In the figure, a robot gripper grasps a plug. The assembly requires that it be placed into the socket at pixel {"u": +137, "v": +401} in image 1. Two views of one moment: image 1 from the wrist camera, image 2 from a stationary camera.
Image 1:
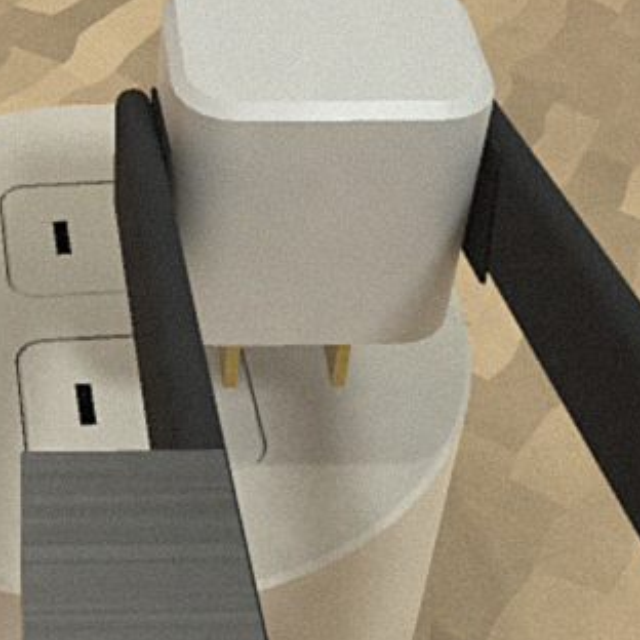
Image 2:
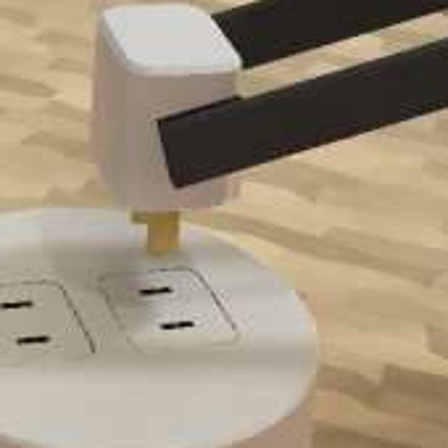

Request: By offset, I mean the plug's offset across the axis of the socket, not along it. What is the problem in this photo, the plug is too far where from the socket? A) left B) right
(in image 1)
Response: B

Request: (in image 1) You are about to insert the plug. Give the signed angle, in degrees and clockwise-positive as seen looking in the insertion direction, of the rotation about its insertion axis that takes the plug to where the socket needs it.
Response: -4°
